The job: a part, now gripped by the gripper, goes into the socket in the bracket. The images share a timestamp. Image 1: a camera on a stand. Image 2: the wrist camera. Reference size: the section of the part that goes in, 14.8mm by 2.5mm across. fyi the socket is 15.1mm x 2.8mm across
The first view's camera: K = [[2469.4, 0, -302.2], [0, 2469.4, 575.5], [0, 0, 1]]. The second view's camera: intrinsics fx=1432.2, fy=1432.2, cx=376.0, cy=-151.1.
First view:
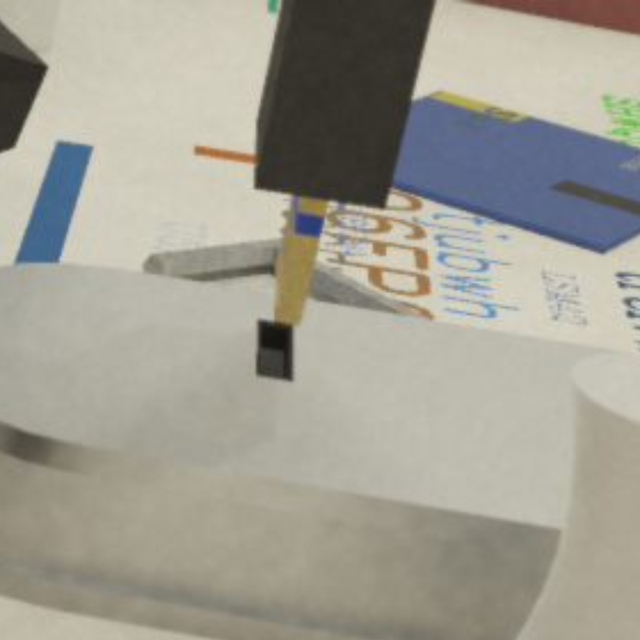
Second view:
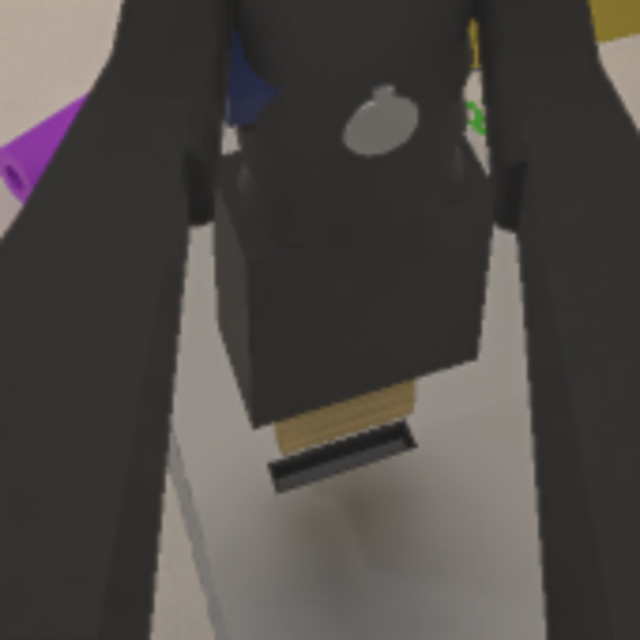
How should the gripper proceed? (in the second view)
It's lined up and straight, so push it straight in.
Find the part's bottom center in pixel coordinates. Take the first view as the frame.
(286, 299)
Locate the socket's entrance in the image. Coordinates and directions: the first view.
(275, 349)
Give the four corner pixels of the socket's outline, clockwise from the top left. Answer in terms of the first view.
(262, 321), (289, 325), (289, 379), (260, 374)
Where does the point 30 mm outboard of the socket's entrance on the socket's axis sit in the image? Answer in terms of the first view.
(339, 61)
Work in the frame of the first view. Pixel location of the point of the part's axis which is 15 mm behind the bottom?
(319, 156)
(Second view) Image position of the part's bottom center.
(344, 425)
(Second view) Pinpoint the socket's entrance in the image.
(342, 455)
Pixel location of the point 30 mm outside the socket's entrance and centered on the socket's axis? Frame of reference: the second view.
(348, 279)
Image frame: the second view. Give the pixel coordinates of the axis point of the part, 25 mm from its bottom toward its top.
(348, 273)
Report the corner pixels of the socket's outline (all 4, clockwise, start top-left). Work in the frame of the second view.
(272, 465), (403, 423), (412, 445), (279, 488)
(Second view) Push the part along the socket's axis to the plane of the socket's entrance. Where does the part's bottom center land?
(343, 454)
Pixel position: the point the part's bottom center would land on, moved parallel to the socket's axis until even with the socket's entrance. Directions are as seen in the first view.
(275, 350)
